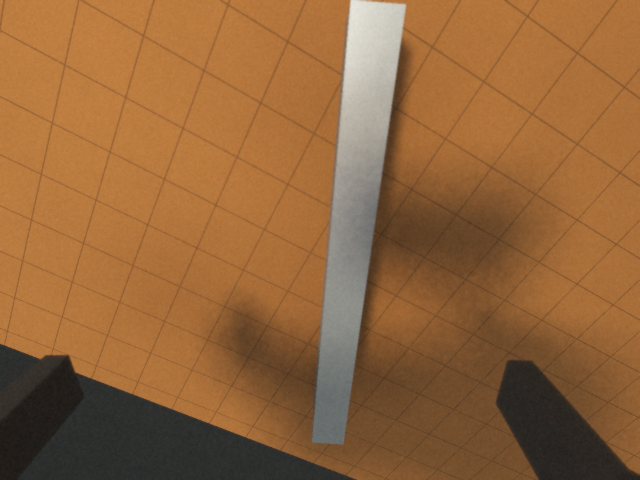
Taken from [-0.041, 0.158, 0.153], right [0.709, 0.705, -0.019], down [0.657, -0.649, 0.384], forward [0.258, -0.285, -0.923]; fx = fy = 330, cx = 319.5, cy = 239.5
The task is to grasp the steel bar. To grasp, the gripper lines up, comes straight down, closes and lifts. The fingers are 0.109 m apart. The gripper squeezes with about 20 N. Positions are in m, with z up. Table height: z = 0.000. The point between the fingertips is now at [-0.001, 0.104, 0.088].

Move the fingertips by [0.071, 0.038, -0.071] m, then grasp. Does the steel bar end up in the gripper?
No
